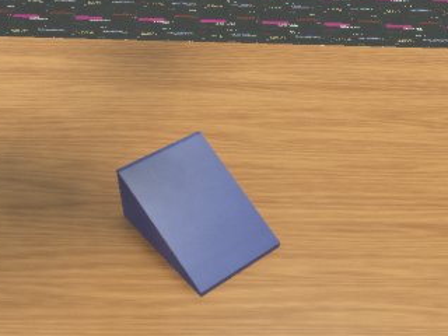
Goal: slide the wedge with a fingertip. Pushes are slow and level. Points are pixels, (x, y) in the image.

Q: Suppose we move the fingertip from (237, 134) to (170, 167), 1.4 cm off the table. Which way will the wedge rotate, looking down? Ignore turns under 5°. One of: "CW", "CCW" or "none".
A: CCW
